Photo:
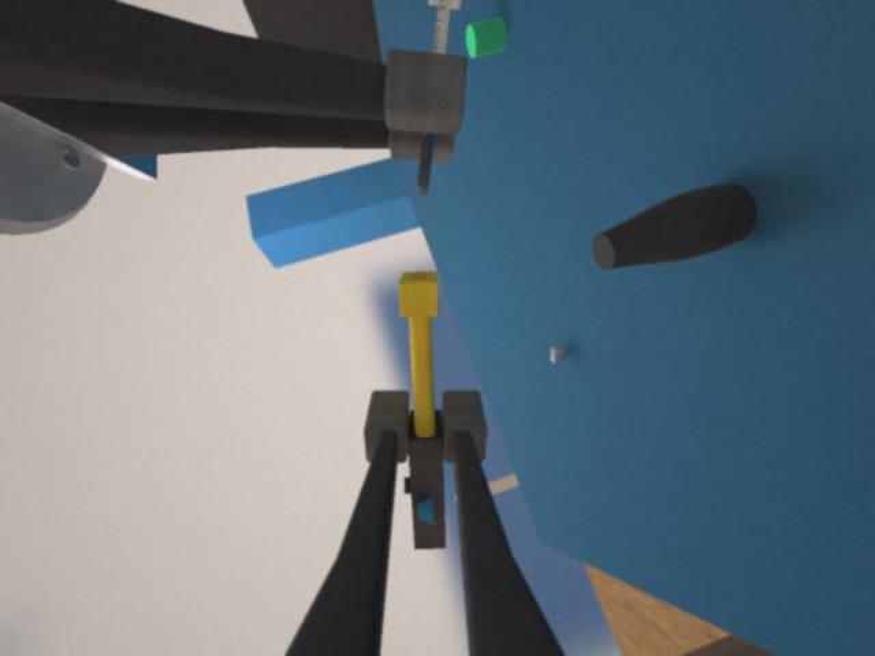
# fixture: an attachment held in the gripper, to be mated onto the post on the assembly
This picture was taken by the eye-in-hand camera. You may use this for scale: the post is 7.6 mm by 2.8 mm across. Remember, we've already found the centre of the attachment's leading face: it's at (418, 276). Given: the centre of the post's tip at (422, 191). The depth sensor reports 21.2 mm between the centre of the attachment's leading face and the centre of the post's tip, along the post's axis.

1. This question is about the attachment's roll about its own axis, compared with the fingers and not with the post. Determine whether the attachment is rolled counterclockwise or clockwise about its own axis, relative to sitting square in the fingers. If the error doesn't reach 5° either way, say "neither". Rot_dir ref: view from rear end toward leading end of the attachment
neither
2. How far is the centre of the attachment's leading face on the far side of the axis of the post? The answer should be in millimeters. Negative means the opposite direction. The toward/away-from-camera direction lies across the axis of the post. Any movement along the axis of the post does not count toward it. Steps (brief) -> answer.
Leading end at (418, 276), post at (422, 191)
Gap along the axis ≈ 21.2 mm
Pushed straight on, it lands at (429, 192)
Its miss has a component of 0.0 px to the far side
Scale that way ≈ 1.14 px/mm
Offset = 0.0 / 1.14 = 0.0 mm
Answer: 0.0
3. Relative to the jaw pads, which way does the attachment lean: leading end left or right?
Left
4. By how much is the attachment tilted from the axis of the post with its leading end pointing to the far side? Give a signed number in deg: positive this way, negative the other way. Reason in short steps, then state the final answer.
If it were straight, the attachment would be seen about 86° from end-on
It's seen about 101° from end-on
Its rear end leans 101 - 86 = 15° to the far side, so its leading end points to the near side
Answer: -15
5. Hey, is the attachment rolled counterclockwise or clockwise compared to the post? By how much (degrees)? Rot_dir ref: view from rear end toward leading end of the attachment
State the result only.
Counterclockwise, 3°
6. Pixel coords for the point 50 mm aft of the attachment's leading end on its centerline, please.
(426, 443)
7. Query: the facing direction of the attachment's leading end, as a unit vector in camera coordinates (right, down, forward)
[-0.03, -0.94, -0.33]
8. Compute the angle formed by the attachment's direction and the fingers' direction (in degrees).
83°
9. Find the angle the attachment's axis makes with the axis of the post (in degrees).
18°
